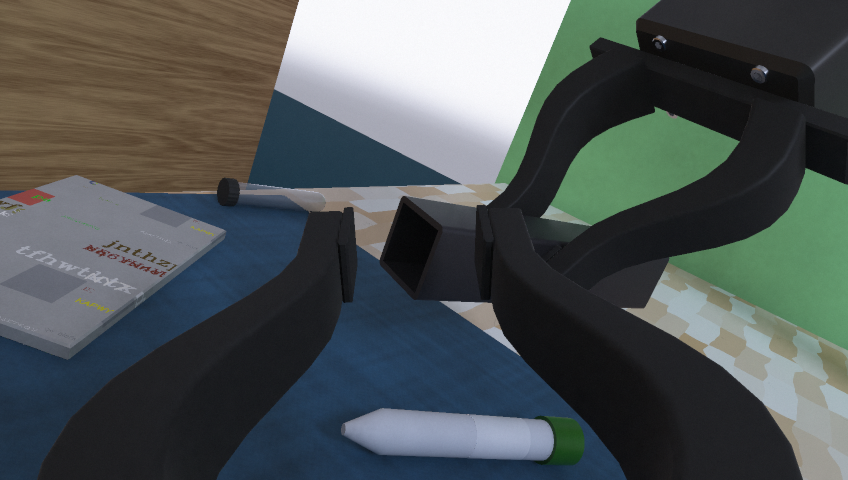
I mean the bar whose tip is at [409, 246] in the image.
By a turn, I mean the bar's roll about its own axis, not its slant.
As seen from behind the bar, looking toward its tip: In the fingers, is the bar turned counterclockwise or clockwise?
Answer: Clockwise

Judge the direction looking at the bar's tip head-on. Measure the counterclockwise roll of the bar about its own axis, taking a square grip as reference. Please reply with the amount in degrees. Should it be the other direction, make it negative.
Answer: 2
